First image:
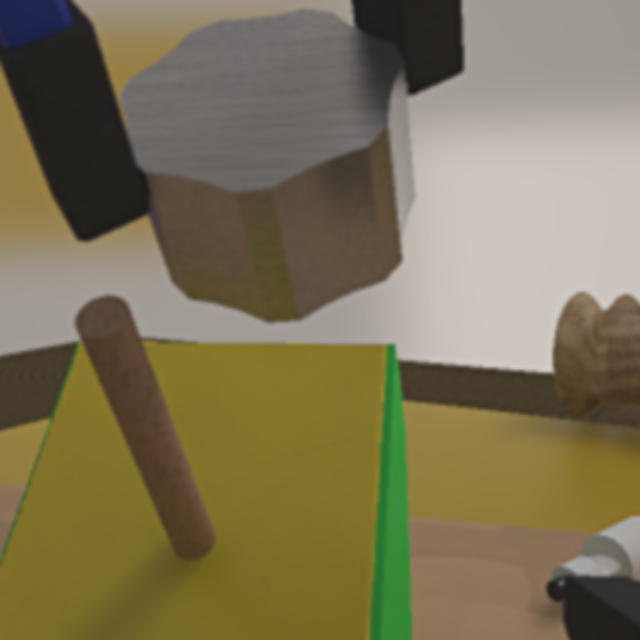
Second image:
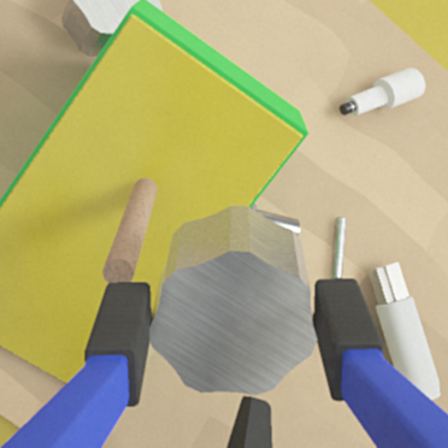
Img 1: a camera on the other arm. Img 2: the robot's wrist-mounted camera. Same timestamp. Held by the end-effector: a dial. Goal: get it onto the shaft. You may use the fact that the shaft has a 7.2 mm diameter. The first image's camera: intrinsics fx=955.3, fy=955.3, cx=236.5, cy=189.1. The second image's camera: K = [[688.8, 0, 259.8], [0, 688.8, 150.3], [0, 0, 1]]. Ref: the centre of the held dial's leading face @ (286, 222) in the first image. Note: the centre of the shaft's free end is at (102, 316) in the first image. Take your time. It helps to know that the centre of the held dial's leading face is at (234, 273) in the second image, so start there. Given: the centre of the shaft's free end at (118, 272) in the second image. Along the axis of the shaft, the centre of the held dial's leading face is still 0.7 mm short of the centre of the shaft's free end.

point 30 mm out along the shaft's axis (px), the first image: (24, 127)
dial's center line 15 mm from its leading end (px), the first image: (267, 135)
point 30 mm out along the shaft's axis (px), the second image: (94, 347)
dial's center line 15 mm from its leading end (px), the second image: (234, 308)
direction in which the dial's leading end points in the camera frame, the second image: [-0.02, -0.33, 0.94]
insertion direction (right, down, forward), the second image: [-0.04, -0.30, 0.95]
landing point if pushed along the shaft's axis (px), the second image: (234, 271)
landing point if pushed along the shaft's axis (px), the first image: (286, 226)
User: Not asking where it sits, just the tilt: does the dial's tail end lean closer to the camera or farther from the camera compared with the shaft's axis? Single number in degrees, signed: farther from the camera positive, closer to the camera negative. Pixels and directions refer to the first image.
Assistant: -2
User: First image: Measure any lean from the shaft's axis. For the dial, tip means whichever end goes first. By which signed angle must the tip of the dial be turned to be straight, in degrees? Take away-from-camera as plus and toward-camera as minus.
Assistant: -2°
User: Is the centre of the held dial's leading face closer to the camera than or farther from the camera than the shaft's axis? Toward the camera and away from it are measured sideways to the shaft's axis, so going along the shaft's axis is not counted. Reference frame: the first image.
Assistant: farther
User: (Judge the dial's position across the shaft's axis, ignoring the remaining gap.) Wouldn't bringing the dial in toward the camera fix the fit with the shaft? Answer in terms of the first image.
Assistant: Yes
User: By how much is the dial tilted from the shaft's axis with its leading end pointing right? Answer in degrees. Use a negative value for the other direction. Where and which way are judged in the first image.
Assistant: 1
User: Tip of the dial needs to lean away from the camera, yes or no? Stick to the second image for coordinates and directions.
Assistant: Yes
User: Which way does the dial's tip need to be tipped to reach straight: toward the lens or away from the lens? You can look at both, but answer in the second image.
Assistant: Away from the lens, by 2°.
